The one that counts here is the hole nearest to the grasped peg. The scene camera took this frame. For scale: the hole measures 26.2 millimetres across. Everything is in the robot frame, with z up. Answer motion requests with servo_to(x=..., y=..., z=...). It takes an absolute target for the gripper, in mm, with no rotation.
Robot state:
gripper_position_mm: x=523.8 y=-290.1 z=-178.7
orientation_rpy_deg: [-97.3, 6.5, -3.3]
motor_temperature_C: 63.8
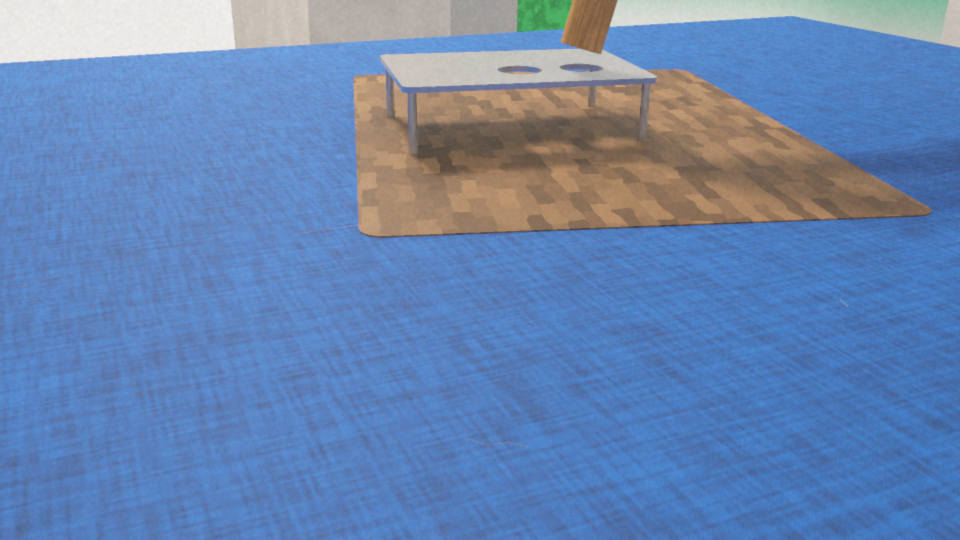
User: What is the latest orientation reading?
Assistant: [-97.3, 6.5, -3.3]
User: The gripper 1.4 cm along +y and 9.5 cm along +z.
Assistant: servo_to(x=523.8, y=-276.1, z=-83.7)
